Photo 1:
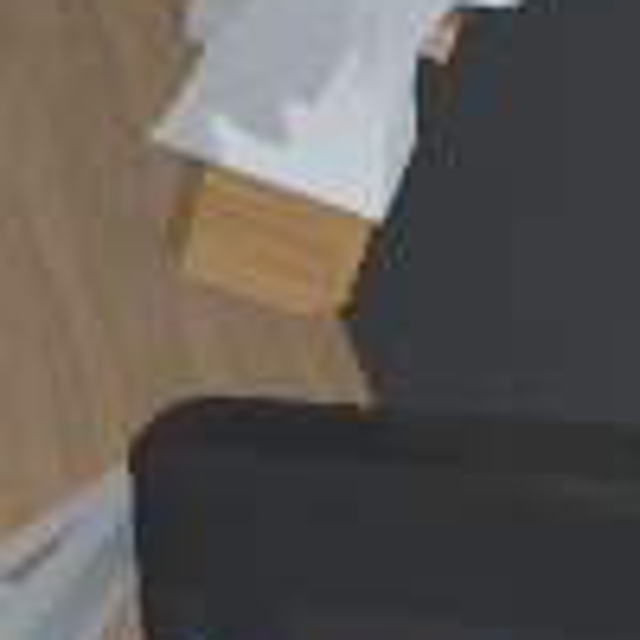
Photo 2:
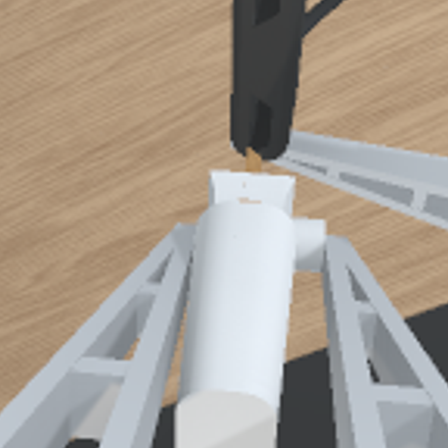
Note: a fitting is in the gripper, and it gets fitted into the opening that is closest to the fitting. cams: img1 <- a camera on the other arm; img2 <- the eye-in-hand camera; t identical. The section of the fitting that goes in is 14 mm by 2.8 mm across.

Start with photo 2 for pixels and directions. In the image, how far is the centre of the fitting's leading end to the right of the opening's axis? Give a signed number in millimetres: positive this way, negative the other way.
0.8

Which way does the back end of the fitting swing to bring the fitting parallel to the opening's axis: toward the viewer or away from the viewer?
away

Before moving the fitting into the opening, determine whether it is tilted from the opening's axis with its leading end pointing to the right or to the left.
left

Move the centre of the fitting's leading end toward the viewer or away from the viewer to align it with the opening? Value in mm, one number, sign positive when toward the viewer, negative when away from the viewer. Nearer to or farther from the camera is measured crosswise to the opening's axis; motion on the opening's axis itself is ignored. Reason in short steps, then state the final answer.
Photo 2: leading end at [253, 177], opening at [260, 126]
Photo 1: leading end at [248, 284], opening at [293, 427]
Let g be the gap along the axis, d the offset away from photo 2's camera, and s the offset to the right in photo 2
s ≈ 0.8 mm
In photo 2 it looks 10.1 mm out along the axis: 0.69 g + 0.72 d = 10.1
In photo 1 it looks -2.9 mm across the axis (right is positive): -0.94 d - 0.33 s = -2.9
Solving: g = 11.7 mm, d = 2.8 mm
=> 2.8
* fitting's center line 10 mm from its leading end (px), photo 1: [284, 163]
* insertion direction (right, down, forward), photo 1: [-0.04, 0.92, 0.40]
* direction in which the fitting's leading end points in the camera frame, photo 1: [-0.33, 0.82, 0.47]
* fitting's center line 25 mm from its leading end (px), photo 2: [245, 252]
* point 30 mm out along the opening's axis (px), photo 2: [235, 241]
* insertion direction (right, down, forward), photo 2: [0.18, -0.70, 0.69]
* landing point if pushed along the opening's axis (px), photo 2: [262, 136]
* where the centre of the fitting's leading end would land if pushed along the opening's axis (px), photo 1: [253, 428]

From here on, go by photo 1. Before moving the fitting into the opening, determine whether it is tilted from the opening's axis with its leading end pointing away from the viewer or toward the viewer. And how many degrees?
away, 9°

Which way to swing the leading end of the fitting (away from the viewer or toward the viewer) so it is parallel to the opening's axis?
toward

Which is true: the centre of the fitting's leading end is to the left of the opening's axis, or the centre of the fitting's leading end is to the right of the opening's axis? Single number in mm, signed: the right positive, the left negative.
-2.9

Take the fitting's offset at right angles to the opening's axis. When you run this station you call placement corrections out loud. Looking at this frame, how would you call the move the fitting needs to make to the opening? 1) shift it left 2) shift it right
2
